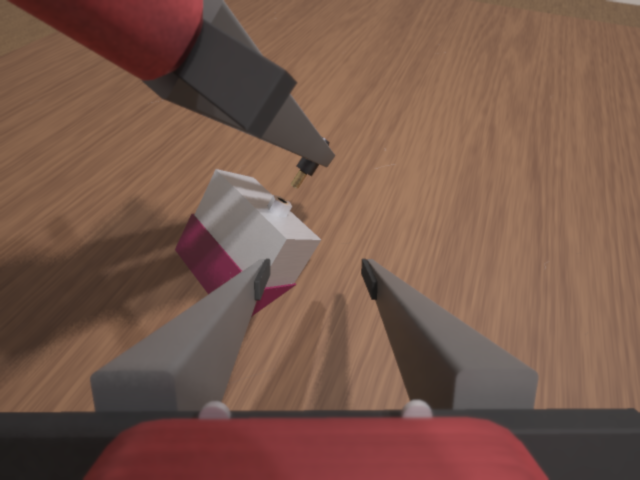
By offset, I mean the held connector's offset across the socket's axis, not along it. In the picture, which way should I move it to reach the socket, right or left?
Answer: left

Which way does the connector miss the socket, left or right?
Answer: right

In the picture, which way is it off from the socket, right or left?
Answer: right

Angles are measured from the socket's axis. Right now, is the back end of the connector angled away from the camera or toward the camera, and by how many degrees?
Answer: Away from the camera, 7.7 degrees

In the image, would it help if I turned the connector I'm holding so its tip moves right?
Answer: Yes
